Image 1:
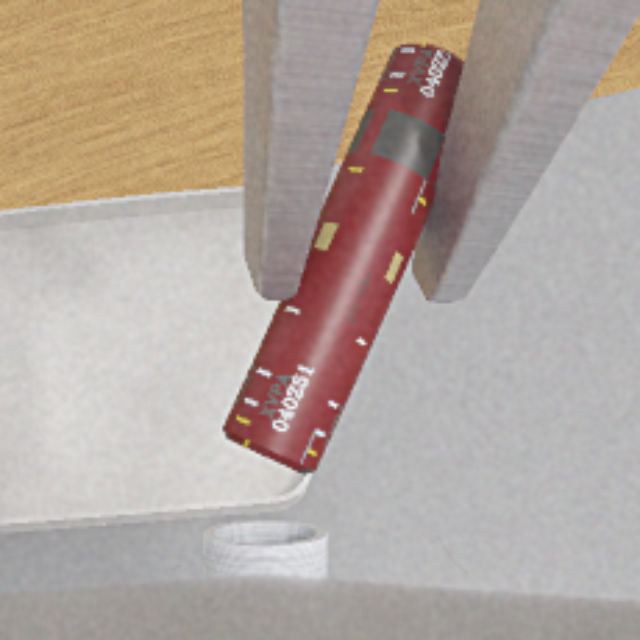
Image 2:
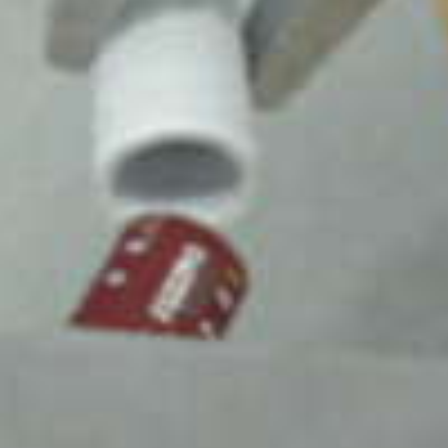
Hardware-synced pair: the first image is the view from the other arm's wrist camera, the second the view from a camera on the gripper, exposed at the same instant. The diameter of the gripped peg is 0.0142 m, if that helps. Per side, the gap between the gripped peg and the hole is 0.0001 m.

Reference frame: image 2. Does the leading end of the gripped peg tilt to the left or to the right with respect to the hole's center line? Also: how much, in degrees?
right, 26°

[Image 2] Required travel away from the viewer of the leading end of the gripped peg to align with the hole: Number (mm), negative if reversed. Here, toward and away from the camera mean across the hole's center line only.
1.7
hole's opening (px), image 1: [265, 532]
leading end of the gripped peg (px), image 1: [265, 457]
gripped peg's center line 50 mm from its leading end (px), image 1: [406, 139]
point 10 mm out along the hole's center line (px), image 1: [265, 462]
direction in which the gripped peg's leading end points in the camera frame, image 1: [-0.41, 0.91, 0.06]
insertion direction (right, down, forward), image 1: [0.02, 0.99, 0.14]
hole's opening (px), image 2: [176, 184]
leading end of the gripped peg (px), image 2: [187, 256]
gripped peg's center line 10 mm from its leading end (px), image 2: [147, 327]
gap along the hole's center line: 11.0 mm
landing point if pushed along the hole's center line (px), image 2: [182, 174]
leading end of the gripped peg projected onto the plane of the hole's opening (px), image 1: [265, 535]
